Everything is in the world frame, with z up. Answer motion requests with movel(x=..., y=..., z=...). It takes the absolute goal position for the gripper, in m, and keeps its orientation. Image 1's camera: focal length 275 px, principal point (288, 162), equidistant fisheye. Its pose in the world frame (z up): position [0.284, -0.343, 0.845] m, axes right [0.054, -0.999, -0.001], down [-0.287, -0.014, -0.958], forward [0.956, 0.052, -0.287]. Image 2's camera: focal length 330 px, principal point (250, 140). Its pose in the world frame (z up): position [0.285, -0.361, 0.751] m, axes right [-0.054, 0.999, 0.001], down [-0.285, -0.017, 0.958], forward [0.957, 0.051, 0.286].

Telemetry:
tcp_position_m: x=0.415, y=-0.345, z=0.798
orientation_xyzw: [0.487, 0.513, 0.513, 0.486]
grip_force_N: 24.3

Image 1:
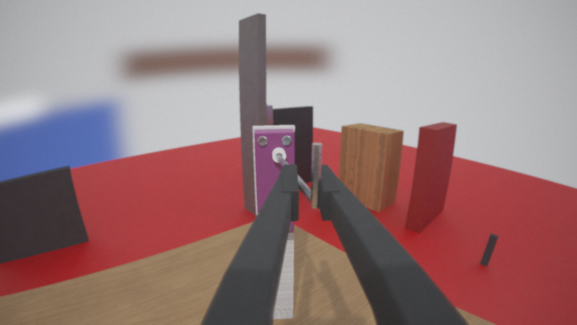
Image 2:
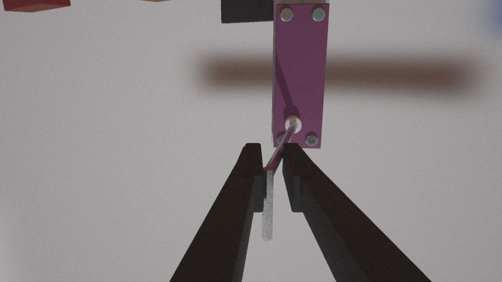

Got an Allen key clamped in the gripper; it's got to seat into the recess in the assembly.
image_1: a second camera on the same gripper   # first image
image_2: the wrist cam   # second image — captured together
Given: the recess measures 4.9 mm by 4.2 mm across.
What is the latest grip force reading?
24.3 N
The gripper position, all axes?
x=0.415, y=-0.345, z=0.798
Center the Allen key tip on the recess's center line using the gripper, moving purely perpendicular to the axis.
movel(x=0.415, y=-0.345, z=0.798)
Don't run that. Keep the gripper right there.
movel(x=0.415, y=-0.345, z=0.798)
